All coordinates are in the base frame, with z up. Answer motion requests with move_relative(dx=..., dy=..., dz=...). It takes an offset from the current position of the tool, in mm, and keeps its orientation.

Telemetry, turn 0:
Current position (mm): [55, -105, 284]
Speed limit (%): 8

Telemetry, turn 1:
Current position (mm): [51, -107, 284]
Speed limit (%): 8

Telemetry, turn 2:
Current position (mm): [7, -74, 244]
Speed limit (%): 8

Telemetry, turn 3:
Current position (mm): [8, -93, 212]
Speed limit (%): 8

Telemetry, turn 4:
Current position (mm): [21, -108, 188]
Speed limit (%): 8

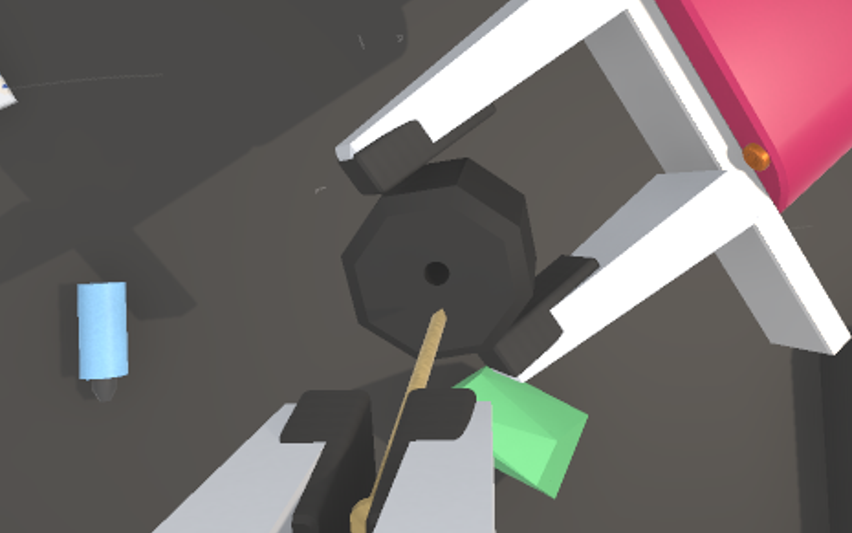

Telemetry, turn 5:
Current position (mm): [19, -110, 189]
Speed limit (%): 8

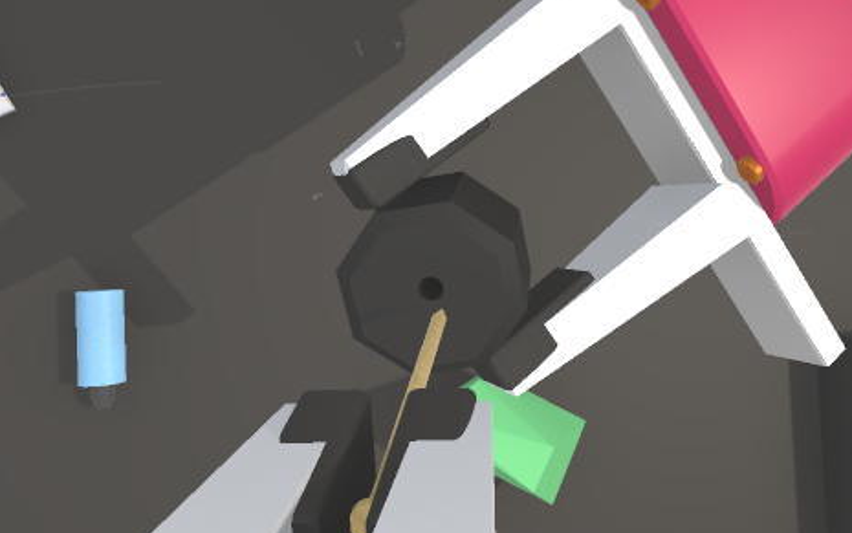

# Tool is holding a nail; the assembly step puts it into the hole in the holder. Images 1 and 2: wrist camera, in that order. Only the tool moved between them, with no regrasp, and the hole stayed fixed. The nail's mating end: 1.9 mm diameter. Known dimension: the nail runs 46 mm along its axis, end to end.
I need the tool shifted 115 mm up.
move_relative(dx=0, dy=0, dz=115)
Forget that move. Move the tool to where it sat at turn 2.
move_relative(dx=-12, dy=36, dz=55)
